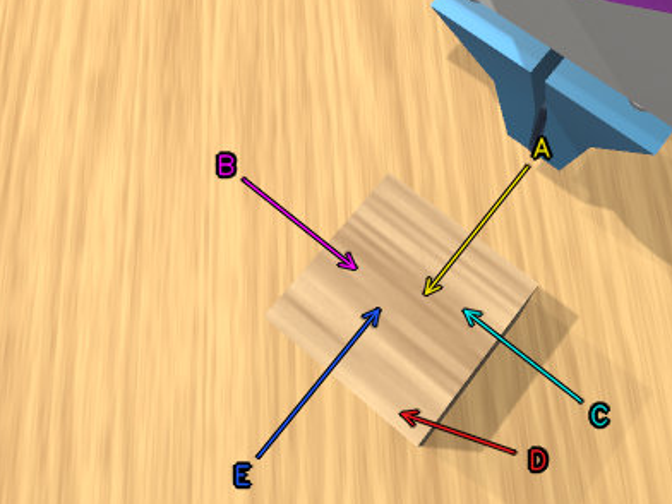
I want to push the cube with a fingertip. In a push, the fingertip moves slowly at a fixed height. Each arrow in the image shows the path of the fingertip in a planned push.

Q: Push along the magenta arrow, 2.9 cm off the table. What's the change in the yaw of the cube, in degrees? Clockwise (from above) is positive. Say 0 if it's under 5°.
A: 0
